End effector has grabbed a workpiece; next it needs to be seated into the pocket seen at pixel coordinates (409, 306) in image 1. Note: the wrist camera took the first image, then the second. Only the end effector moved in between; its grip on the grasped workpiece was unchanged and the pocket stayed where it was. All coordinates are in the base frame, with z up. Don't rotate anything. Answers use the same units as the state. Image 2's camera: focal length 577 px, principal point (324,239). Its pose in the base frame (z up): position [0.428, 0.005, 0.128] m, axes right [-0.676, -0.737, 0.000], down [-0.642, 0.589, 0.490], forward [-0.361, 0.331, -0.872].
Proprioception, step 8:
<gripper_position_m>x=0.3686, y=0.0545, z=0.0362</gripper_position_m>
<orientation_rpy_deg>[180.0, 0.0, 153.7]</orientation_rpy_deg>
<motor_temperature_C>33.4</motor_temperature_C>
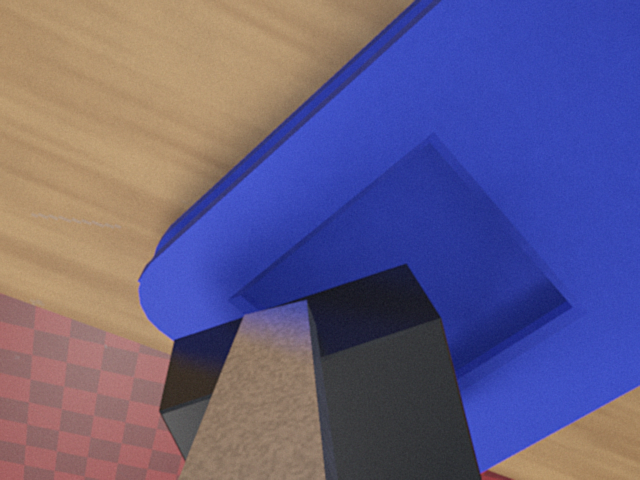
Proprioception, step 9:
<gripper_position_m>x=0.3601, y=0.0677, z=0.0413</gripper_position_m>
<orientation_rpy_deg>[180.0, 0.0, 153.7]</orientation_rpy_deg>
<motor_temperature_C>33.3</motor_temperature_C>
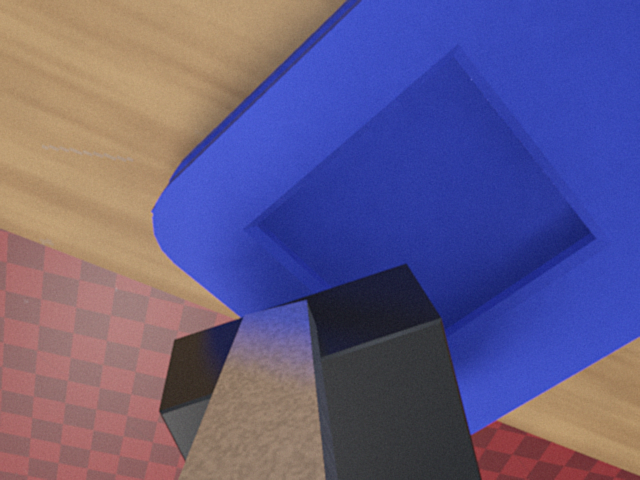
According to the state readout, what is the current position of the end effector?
x=0.3601, y=0.0677, z=0.0413

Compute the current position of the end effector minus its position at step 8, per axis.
x=-0.0085, y=0.0132, z=0.0051

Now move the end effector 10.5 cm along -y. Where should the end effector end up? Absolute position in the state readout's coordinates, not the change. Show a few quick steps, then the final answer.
Now at x=0.3601, y=0.0677, z=0.0413
Move by x=0.0000, y=-0.1050, z=0.0000
x: 0.3601 + 0.0000 = 0.3601
y: 0.0677 - 0.1050 = -0.0373
z: 0.0413 + 0.0000 = 0.0413
Answer: x=0.3601, y=-0.0373, z=0.0413
